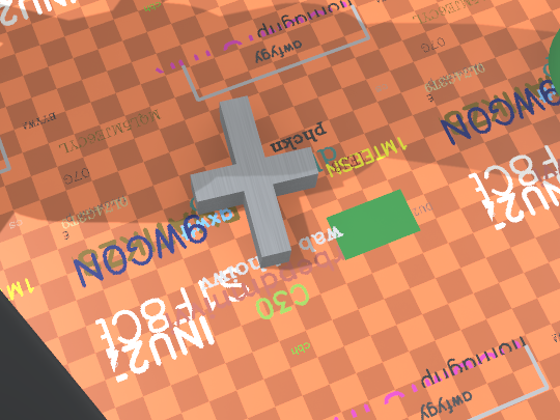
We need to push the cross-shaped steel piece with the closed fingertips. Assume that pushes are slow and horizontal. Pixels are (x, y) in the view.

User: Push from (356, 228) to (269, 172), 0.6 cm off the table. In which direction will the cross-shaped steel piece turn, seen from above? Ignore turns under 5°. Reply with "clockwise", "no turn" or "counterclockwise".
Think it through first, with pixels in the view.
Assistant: In the view, it goes mostly left.
The center of mass is at (254, 181).
The push's line passes above the center of mass.
Pushing left, above the center of mass, turns it counterclockwise.
Answer: counterclockwise
